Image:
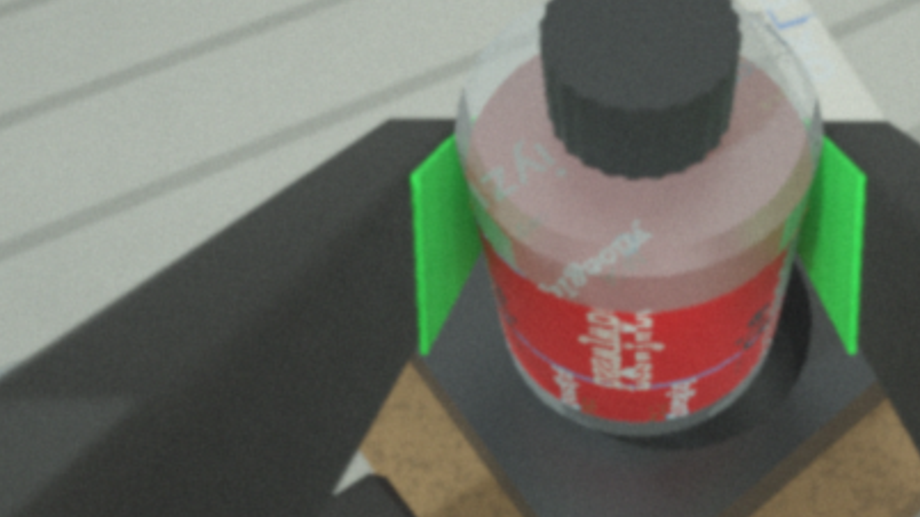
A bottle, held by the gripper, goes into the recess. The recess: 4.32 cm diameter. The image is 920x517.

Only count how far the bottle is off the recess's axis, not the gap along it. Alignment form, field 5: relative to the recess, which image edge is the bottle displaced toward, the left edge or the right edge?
Left edge
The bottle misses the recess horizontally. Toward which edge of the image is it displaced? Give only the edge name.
left
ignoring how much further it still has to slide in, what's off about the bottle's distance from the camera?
it's too close
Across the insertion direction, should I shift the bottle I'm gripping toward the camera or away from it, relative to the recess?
I should shift it away from the camera.
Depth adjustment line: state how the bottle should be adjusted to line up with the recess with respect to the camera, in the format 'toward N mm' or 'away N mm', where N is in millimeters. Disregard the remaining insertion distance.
away 0.7 mm
